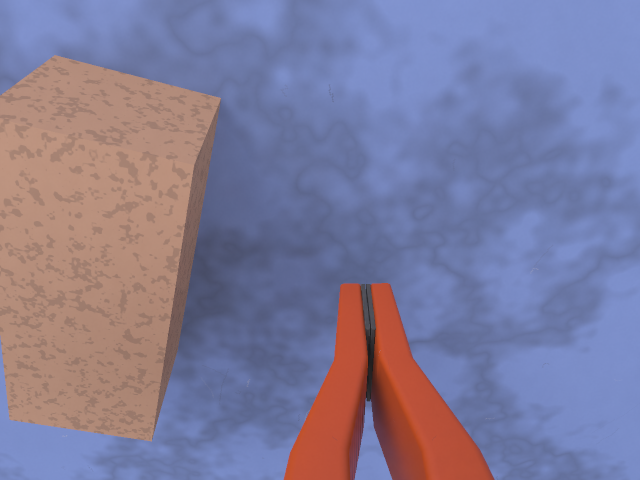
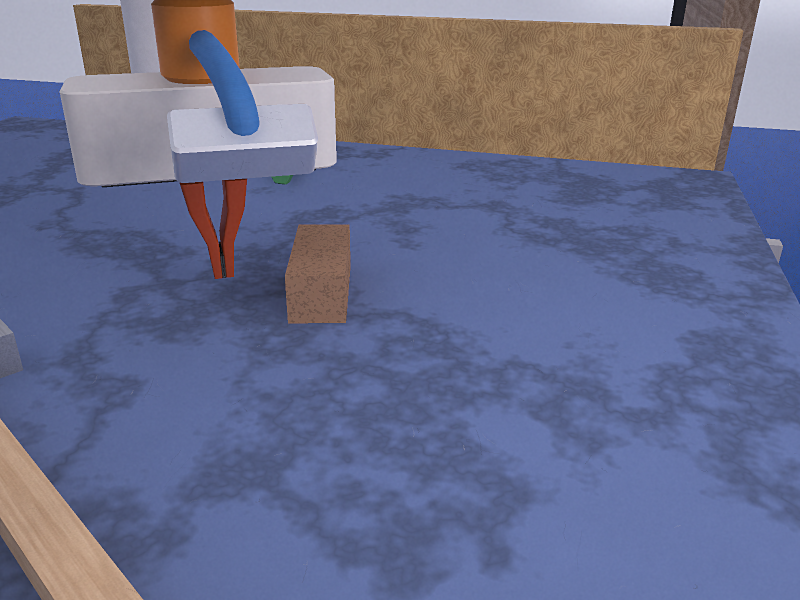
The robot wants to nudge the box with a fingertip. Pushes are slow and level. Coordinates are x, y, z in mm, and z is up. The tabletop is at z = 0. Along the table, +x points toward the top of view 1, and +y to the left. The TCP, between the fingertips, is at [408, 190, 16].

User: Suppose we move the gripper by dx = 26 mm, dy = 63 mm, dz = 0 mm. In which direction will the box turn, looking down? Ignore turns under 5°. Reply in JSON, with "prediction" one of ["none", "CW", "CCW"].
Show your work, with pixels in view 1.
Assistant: The push goes from [363, 321] to [71, 233].
In view 1, it goes mostly left.
The center of mass is at [108, 269].
The push's line passes above the center of mass.
Pushing left, above the center of mass, turns it counterclockwise.
Answer: {"prediction": "CCW"}

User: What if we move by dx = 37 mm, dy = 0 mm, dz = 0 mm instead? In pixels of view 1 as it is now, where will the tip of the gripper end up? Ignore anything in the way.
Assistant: [372, 186]

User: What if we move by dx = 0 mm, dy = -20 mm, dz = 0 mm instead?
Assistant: [447, 320]
